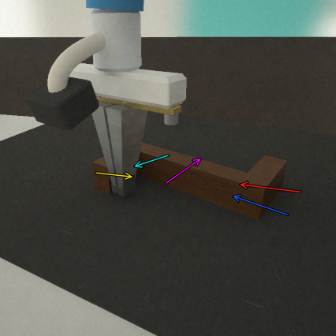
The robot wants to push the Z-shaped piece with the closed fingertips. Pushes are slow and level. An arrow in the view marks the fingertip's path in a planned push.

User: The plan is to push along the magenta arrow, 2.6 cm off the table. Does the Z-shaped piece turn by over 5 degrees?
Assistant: No
